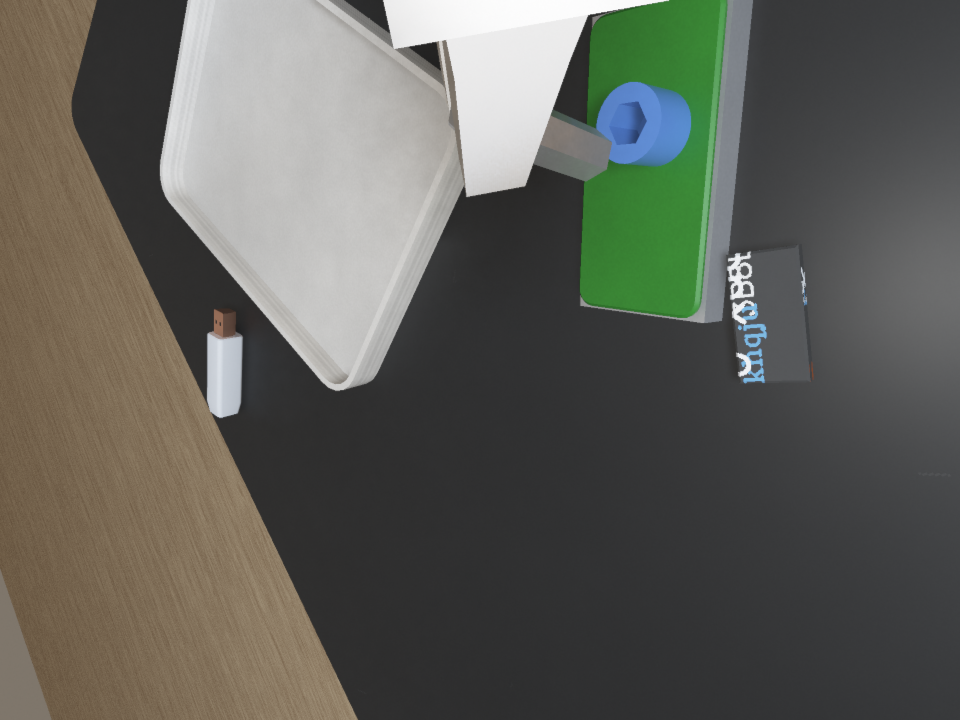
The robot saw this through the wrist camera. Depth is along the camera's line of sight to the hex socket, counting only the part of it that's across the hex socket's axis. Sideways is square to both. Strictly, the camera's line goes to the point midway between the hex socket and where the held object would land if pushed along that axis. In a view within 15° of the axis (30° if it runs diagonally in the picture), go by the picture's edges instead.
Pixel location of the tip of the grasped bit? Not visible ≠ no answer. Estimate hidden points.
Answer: (592, 156)

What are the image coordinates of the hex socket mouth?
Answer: (627, 123)

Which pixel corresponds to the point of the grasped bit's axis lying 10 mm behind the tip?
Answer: (561, 143)

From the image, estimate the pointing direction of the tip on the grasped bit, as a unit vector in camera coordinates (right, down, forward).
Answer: [0.71, -0.01, 0.70]

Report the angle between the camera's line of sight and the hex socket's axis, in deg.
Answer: 36

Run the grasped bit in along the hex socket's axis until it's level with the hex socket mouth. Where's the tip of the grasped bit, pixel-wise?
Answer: (669, 164)

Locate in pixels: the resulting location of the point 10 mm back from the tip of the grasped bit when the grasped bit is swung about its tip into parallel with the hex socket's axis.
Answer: (559, 152)

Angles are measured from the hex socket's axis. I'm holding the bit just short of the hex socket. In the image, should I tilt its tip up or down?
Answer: Up

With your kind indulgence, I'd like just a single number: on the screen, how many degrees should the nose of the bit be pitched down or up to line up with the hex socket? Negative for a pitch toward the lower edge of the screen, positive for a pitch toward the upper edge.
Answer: +9°

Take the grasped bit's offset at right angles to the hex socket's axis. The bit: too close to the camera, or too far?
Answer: Too close

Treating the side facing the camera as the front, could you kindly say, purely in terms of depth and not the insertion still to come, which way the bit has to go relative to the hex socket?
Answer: Toward the back
